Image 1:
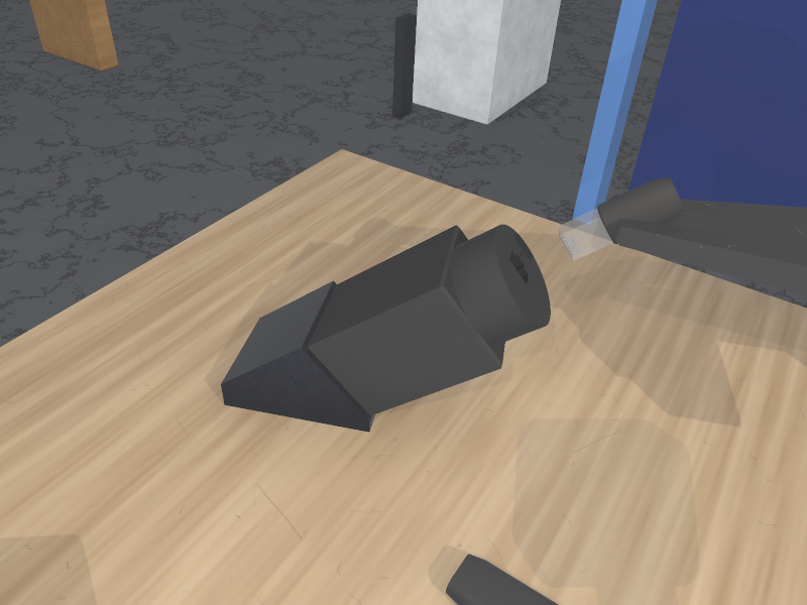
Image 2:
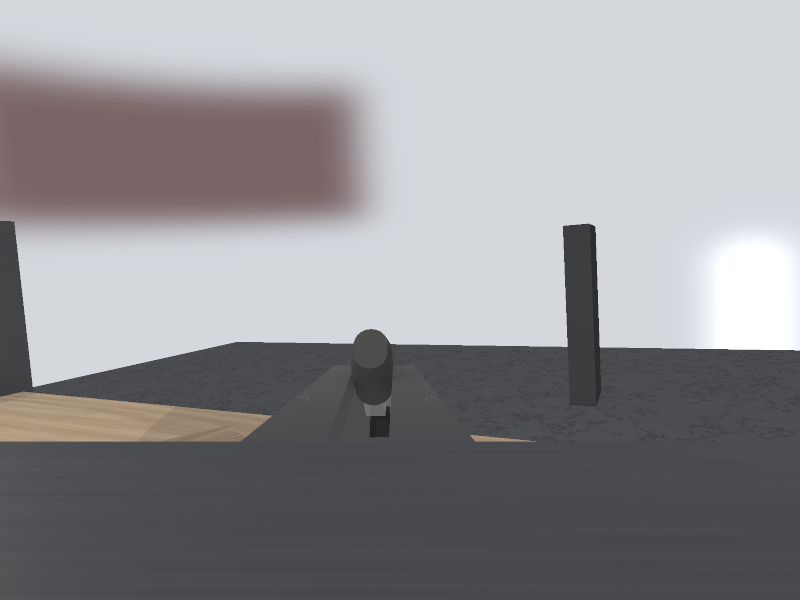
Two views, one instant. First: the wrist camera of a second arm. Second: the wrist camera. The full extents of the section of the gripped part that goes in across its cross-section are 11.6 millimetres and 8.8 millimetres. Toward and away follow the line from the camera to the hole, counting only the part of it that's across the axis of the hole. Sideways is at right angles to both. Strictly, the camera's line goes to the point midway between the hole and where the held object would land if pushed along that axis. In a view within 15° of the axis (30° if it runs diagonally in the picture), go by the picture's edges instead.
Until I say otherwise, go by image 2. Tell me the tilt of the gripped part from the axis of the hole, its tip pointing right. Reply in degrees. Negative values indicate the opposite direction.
-5
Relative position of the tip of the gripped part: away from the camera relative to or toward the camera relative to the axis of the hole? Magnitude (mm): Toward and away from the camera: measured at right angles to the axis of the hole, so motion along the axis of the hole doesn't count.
0.0 mm
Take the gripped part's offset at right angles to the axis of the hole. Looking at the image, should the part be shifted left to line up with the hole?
Yes
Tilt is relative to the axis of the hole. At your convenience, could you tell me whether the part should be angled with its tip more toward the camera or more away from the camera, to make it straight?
Toward
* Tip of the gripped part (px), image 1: (565, 243)
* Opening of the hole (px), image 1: (519, 267)
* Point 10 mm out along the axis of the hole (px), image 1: (543, 256)
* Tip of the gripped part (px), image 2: (376, 399)
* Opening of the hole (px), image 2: (379, 421)
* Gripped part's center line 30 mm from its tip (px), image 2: (372, 363)
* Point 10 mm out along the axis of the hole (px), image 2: (375, 410)
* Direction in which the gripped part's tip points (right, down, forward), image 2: [0.00, 0.52, 0.85]
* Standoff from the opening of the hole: 18.8 mm
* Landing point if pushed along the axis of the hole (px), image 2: (383, 419)
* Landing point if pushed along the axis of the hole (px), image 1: (518, 264)
